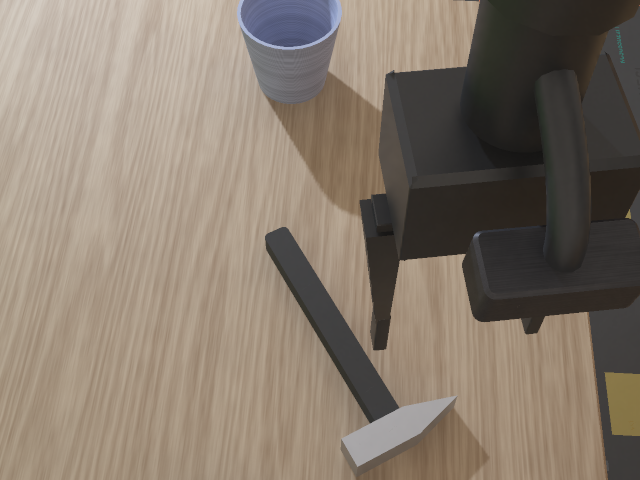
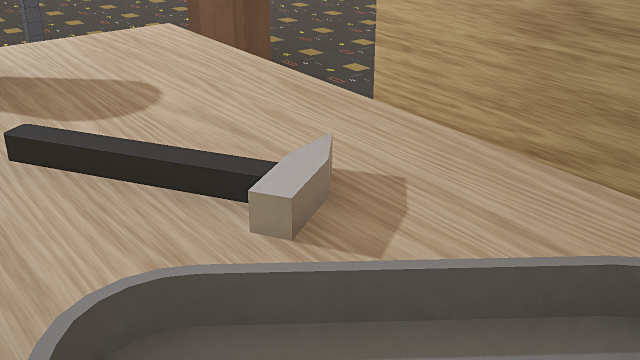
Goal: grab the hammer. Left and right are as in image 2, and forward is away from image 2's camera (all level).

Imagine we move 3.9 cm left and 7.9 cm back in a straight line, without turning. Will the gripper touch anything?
No.
